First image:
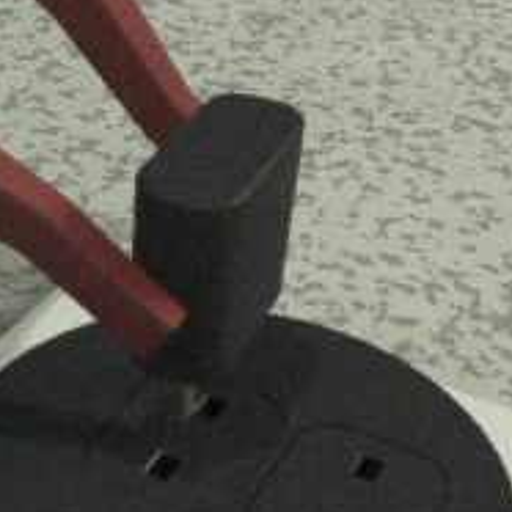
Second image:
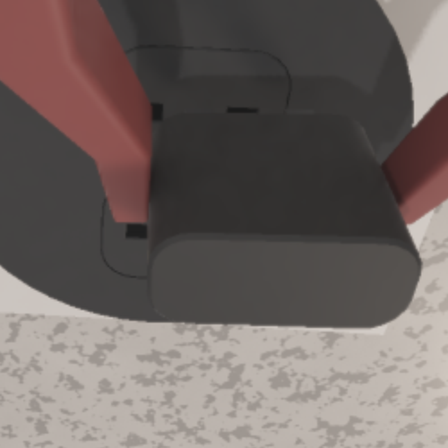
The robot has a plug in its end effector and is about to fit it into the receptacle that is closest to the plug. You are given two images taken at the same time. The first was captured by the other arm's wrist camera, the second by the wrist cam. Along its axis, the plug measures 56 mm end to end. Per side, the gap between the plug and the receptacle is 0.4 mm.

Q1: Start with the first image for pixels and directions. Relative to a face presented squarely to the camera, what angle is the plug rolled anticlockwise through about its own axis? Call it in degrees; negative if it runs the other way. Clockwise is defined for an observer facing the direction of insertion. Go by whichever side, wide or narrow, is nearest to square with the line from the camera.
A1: -20

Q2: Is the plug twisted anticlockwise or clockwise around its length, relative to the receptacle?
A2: Anticlockwise

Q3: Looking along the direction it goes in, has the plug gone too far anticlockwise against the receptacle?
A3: Yes

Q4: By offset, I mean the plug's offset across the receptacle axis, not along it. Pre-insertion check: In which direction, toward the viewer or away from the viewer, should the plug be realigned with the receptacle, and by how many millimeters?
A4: Toward the viewer, 11.9 mm

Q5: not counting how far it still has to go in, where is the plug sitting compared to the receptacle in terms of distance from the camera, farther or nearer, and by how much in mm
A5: farther, 11.9 mm

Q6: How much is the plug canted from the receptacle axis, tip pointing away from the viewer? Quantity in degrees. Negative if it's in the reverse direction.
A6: +1
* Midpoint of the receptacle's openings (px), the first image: [187, 435]
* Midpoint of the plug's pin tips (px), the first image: [201, 384]
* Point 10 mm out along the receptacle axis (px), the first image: [191, 398]
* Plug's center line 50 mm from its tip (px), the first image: [221, 174]
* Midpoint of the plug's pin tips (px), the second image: [248, 115]
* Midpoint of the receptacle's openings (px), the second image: [194, 115]
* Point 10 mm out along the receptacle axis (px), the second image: [196, 137]
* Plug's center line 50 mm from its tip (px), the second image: [275, 261]
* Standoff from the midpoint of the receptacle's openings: 4.4 mm
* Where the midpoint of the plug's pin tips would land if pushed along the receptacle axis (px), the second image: [246, 106]
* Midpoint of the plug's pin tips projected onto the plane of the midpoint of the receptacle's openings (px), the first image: [199, 400]

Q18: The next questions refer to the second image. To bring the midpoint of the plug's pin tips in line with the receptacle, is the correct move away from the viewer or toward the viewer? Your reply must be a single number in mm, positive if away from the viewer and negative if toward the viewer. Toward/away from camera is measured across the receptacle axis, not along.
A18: 0.0
